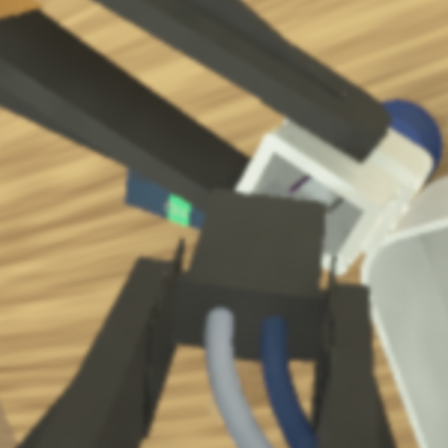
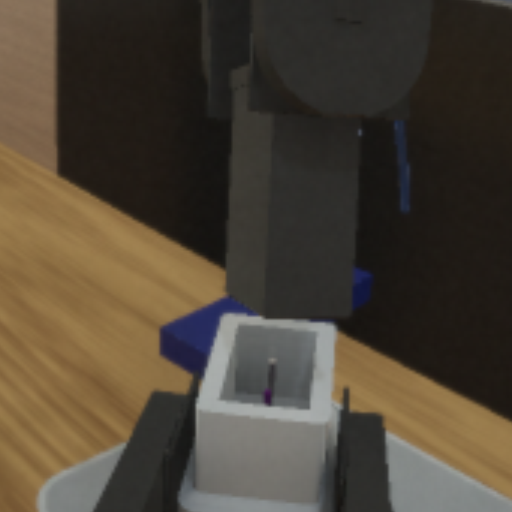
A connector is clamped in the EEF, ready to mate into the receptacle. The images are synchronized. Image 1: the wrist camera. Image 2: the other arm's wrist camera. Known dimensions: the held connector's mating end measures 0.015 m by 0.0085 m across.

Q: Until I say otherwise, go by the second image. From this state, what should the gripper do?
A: Swing the connector's tail end 20° nearer to the camera, pivoting on its tip. Roll it 20° clockwise, as seen from its tail end. Shift the connector 0.8 mm to the left and 1.9 mm further from the camera. Then slide it straight in.
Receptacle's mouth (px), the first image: (304, 205)
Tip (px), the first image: (267, 222)
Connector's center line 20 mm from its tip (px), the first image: (251, 304)
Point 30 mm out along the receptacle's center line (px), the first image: (203, 289)
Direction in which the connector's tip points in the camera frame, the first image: [0.17, -0.25, 0.95]
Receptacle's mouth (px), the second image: (271, 363)
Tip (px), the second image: (283, 306)
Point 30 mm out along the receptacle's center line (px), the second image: (291, 87)
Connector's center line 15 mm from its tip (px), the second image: (291, 155)
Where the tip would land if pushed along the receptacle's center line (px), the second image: (278, 374)
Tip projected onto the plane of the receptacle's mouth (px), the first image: (291, 202)
